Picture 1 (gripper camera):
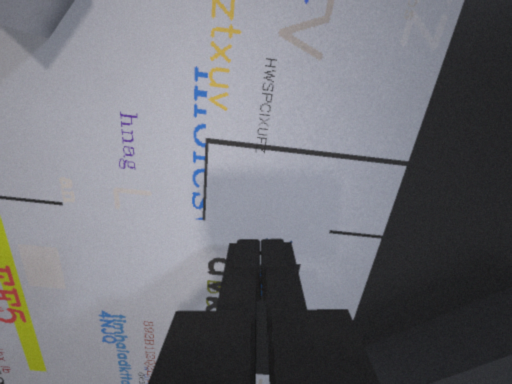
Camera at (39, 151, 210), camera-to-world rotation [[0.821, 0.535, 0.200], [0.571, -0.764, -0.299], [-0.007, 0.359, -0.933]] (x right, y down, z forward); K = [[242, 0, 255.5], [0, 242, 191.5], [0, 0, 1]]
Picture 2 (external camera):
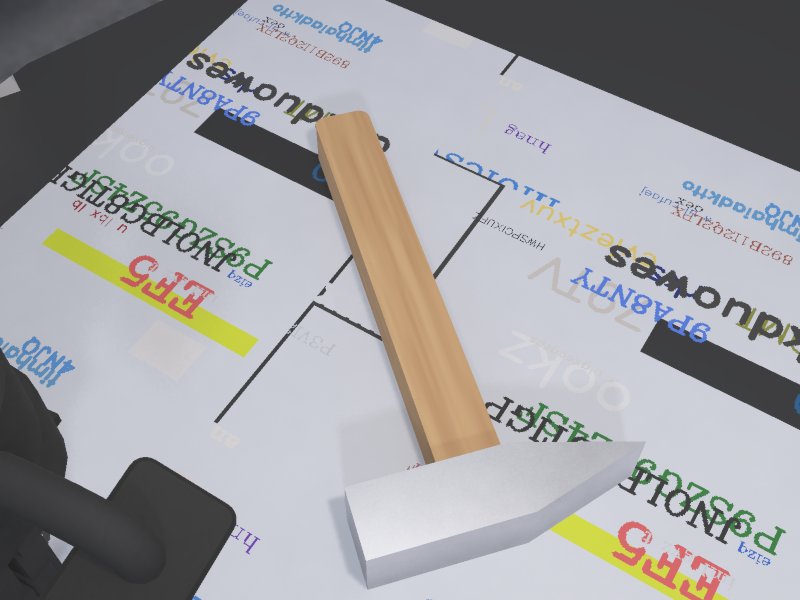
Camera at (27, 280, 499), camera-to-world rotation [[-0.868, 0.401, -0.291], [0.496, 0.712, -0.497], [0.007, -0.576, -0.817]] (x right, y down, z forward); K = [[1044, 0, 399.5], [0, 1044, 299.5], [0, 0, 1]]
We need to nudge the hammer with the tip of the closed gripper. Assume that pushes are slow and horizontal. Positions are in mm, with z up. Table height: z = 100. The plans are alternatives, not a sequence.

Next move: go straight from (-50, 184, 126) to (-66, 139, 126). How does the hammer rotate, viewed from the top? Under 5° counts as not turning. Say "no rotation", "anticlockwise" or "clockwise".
clockwise

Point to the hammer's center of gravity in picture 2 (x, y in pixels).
(464, 480)

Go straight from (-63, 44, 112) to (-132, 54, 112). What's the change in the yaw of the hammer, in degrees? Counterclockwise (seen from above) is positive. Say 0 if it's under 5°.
-25

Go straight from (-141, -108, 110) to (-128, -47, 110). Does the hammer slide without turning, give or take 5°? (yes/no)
yes

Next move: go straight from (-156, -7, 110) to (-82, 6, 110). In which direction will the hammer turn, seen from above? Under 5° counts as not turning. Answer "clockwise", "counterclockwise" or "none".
counterclockwise

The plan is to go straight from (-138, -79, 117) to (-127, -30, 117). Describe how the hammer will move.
It slides along with almost no turn.
